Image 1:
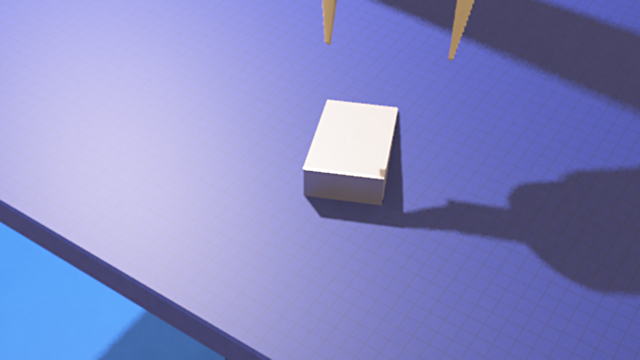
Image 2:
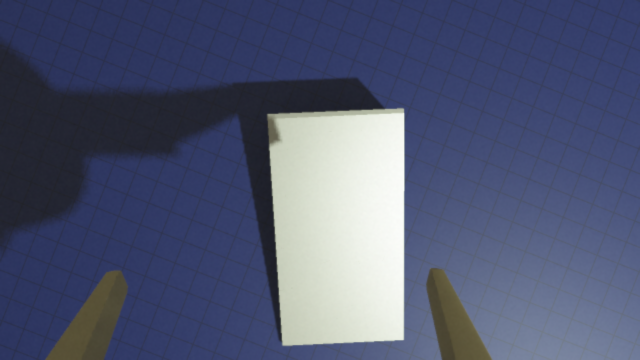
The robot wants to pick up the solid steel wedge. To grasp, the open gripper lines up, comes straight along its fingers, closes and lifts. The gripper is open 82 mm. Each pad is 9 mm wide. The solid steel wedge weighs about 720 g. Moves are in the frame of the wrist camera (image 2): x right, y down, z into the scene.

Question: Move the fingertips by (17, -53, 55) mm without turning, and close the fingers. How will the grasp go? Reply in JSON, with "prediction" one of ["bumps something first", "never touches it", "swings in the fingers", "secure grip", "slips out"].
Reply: {"prediction": "never touches it"}

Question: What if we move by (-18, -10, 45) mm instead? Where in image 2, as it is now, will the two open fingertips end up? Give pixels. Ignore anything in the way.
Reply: (127, 226) and (351, 224)

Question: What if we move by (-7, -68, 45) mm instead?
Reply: (156, 67) and (380, 66)

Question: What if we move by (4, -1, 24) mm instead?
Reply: (169, 258) and (423, 256)

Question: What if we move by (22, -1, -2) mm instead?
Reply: (204, 274) and (512, 272)

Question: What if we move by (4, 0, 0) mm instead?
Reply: (140, 278) and (443, 276)

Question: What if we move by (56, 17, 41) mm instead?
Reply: (330, 300) and (557, 298)

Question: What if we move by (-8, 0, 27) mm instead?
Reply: (134, 261) and (384, 259)
